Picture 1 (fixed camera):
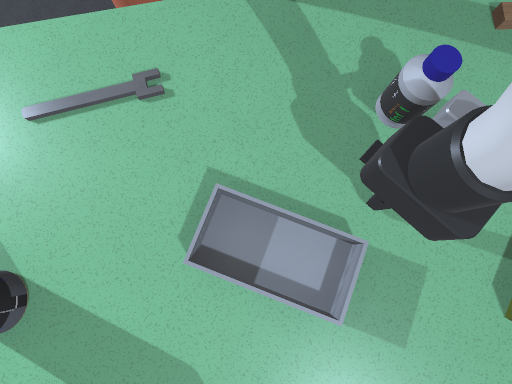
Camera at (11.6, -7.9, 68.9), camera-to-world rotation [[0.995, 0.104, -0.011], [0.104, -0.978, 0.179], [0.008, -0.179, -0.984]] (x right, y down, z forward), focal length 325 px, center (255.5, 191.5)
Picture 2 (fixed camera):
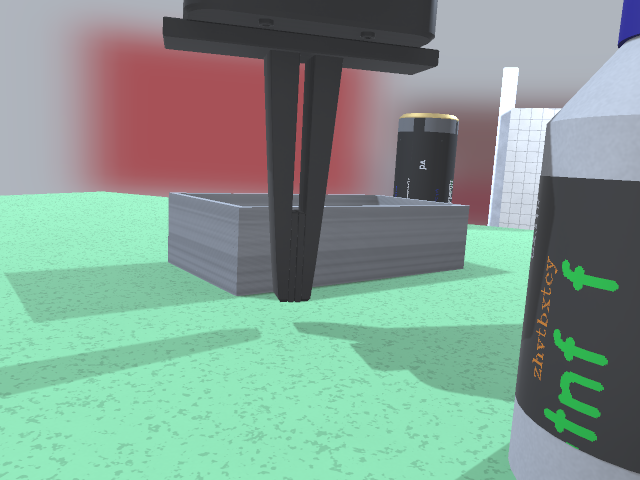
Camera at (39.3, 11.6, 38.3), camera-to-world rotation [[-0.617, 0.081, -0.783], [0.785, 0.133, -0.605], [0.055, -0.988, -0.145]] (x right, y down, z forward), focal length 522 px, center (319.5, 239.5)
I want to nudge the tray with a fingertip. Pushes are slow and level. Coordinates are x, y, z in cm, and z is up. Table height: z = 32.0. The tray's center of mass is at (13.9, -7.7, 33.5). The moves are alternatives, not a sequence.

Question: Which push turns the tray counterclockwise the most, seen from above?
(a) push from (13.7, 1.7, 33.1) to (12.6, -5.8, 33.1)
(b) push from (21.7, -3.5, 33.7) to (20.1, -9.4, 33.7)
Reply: (a)

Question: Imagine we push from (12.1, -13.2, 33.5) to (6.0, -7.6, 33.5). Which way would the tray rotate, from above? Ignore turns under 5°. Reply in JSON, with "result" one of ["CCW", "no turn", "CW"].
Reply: {"result": "CW"}

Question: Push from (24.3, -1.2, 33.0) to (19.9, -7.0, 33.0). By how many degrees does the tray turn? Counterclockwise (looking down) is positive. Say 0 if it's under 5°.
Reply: -15
